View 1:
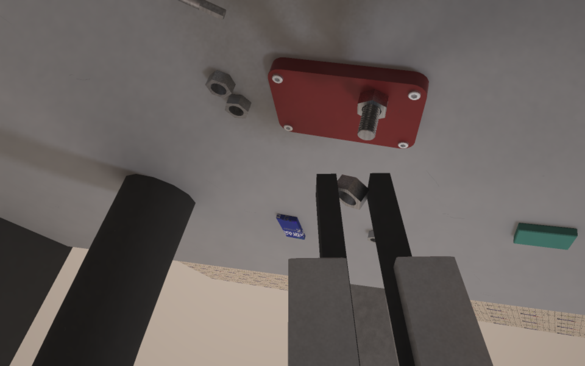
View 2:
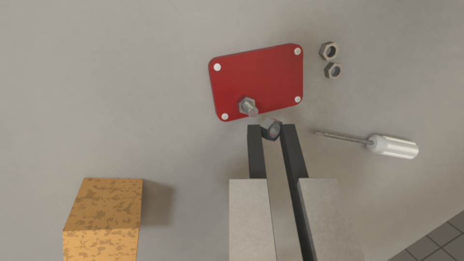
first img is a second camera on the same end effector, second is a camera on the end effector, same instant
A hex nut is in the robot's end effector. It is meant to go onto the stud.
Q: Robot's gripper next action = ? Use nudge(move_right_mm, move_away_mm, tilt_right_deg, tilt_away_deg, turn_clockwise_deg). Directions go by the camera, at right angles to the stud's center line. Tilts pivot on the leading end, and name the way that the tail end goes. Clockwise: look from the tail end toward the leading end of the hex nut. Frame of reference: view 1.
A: nudge(-0.2, 0.0, 20, 0, 0)
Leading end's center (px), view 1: (355, 185)
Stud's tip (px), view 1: (365, 135)
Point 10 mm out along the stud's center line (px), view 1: (361, 154)
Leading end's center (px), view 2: (267, 127)
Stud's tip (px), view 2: (253, 112)
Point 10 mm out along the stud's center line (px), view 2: (258, 117)
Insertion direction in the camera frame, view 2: [-0.27, -0.42, 0.86]
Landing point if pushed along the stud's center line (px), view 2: (253, 112)
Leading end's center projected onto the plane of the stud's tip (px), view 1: (366, 135)
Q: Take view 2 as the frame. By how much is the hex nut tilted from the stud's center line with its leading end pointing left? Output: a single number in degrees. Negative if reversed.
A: 20
